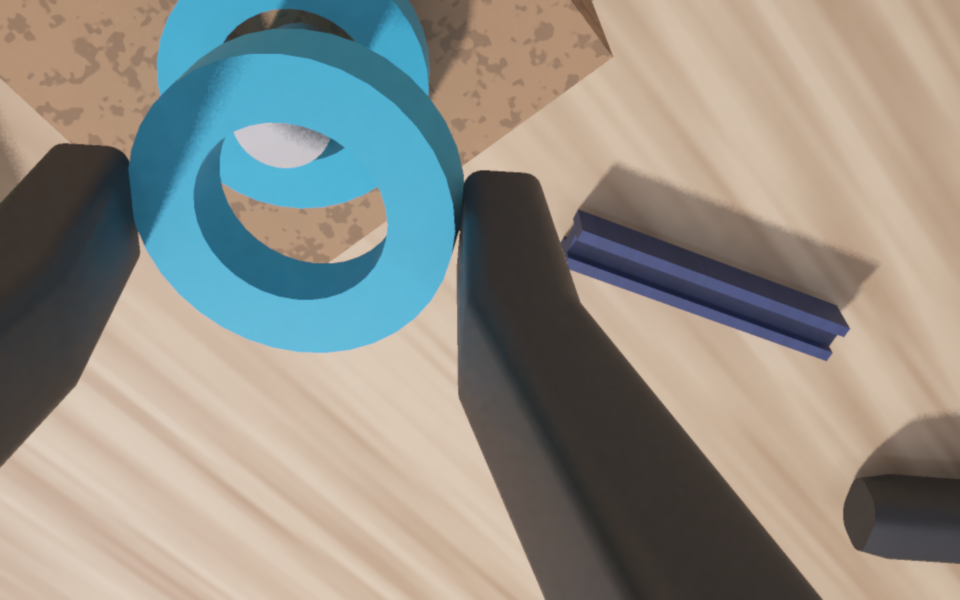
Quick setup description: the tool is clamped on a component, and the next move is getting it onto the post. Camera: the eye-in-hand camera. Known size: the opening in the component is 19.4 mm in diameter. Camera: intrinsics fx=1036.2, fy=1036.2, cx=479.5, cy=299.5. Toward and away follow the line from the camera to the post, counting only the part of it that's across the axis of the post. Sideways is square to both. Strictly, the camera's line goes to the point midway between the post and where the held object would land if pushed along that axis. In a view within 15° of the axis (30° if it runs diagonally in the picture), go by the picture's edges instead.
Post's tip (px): (281,122)
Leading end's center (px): (310,182)
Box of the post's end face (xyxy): [231, 74, 331, 167]
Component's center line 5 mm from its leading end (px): (297,203)
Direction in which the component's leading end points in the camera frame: [0.12, -0.53, 0.84]
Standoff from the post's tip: 11.7 mm
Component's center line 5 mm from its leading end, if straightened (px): (304,204)
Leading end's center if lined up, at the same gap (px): (265,166)
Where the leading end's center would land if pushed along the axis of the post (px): (322,137)

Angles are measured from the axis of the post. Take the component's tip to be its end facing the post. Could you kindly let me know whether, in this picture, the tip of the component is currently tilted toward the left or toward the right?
The tip is tilted toward the right.

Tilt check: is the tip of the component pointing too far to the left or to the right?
right

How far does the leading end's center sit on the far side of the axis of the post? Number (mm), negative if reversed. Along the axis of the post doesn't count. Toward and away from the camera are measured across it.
0.1
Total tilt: 8°
